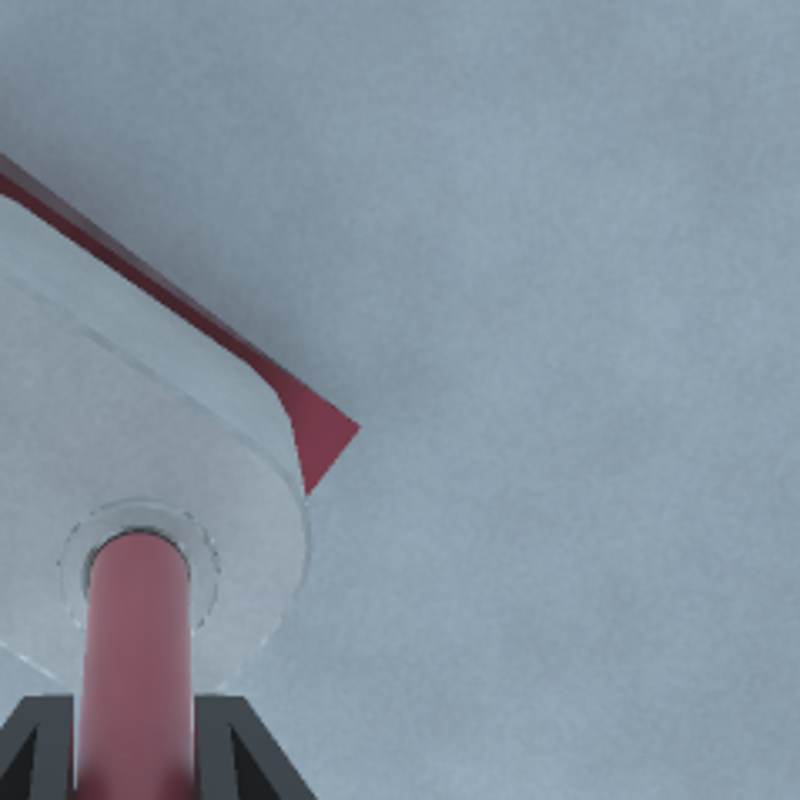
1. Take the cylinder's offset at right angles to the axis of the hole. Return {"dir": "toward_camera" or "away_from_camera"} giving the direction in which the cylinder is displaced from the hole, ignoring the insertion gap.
{"dir": "toward_camera"}
